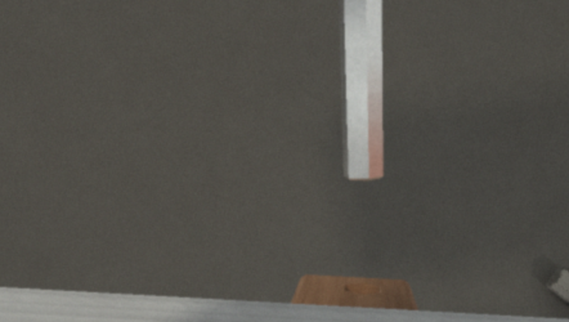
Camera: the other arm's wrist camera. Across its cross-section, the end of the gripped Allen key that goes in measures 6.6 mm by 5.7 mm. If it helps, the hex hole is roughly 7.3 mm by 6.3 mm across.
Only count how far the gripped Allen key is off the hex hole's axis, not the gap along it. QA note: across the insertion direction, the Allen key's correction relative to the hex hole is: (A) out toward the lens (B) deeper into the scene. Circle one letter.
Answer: B
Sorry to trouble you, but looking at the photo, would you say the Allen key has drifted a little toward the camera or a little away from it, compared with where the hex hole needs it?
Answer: toward
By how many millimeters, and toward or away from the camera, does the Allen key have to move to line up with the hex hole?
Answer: 3.3 mm away from the camera.
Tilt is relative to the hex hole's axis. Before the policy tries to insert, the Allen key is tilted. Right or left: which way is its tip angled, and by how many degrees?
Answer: Right, 4 degrees
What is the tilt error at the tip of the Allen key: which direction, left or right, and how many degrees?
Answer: Right, 4°
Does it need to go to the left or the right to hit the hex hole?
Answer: right
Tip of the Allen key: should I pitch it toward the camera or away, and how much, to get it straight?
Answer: Toward, 4°
